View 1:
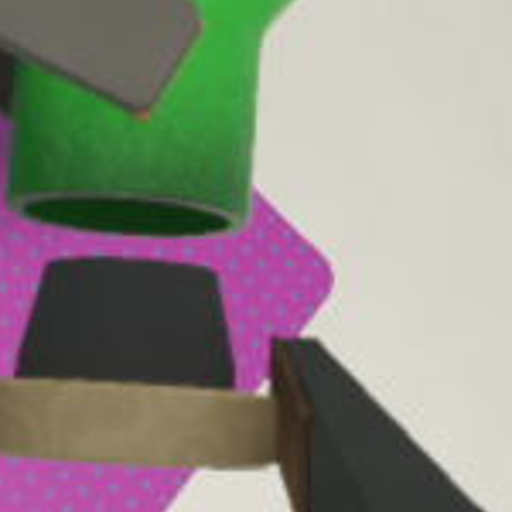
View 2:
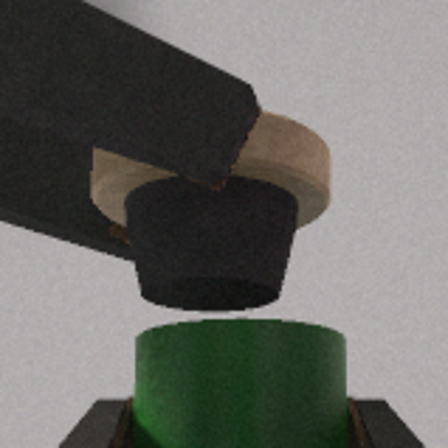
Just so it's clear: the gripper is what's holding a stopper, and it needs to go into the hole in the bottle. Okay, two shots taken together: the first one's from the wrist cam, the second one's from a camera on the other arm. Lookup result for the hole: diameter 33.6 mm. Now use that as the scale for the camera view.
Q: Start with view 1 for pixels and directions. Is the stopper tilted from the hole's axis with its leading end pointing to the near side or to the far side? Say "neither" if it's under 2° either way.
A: neither
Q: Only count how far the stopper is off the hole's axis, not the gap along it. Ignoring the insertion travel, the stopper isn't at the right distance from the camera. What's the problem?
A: It's too close to the camera.
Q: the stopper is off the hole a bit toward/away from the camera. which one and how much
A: toward, 5.8 mm
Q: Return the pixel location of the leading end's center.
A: [131, 269]
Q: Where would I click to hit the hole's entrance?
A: [126, 218]
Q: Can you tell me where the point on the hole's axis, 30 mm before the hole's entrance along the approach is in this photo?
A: [111, 405]
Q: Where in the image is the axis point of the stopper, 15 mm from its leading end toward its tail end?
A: [125, 366]
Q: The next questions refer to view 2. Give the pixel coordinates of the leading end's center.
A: [210, 295]
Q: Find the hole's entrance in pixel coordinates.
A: [240, 339]
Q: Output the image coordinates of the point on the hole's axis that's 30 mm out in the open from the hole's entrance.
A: [240, 189]
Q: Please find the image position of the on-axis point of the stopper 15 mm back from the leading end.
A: [211, 221]
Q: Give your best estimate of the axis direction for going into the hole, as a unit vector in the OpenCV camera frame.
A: [0.00, 0.98, -0.19]
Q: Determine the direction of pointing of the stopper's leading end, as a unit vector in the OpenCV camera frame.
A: [-0.01, 0.98, -0.21]
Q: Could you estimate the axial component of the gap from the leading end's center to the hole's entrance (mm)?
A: 8.9 mm
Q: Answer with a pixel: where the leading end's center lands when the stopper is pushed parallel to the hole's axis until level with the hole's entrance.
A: [210, 341]
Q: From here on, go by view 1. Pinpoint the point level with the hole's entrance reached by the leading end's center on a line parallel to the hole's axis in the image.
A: [135, 212]
